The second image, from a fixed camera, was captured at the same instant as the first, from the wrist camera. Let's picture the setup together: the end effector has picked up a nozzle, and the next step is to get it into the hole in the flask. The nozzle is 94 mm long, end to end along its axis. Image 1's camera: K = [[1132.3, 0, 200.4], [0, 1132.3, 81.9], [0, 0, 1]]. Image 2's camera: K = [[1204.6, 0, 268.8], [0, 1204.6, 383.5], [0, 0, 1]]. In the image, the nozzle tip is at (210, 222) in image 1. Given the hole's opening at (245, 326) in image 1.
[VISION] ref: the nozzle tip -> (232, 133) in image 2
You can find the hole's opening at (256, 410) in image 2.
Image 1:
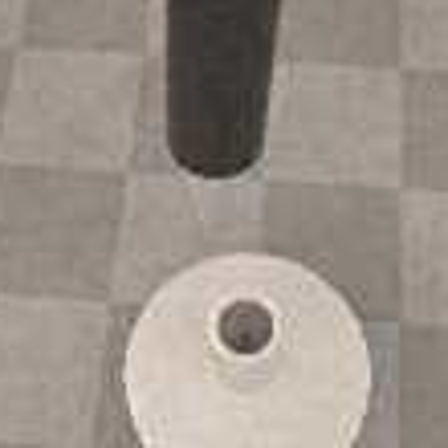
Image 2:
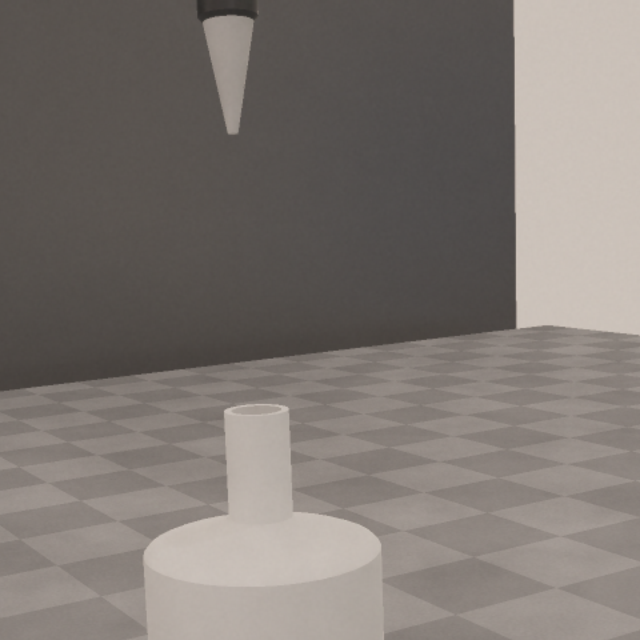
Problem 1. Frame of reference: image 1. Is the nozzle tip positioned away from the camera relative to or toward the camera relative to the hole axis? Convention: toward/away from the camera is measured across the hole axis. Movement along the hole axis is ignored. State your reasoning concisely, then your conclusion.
Image 1: tip at (210, 222), hole at (245, 326)
Image 2: tip at (232, 133), hole at (256, 410)
Let g be the gap along the axis, d the offset away from image 1's camera, and s the offset to the right in image 1
s ≈ -4.3 mm
In image 1 it looks 13.7 mm out along the axis: 0.29 g + 0.96 d + 0.03 s = 13.7
In image 2 it looks 52.9 mm out along the axis: 0.98 g + 0.14 d + 0.11 s = 52.9
Solving: g = 54.8 mm, d = -2.1 mm
Answer: Toward
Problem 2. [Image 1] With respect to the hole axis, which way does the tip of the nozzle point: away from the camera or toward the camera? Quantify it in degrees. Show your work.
If it were straight, the nozzle would be seen about 22° from end-on
It's seen about 27° from end-on
Its tail end leans 27 - 22 = 5° away from the camera, so its tip points toward the camera
Answer: Toward, 5 degrees
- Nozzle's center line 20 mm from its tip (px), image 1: (214, 145)
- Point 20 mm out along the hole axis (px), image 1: (244, 289)
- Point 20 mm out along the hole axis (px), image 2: (252, 311)
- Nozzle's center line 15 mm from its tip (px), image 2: (229, 54)
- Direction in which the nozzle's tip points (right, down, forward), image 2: [0.04, 1.00, 0.05]
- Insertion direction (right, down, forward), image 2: [0.04, 0.99, 0.16]
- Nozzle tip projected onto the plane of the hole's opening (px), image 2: (245, 414)
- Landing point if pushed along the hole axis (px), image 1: (221, 339)
